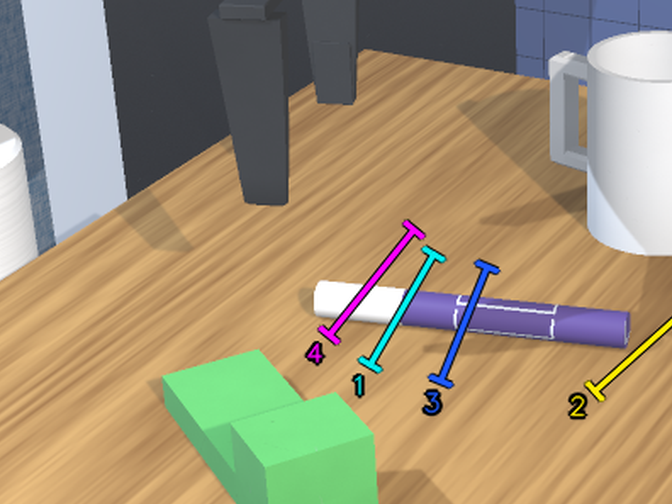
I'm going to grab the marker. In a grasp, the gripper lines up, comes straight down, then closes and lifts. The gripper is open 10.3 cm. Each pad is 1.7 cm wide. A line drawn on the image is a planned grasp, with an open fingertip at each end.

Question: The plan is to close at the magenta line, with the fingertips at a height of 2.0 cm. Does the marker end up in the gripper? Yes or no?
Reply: No
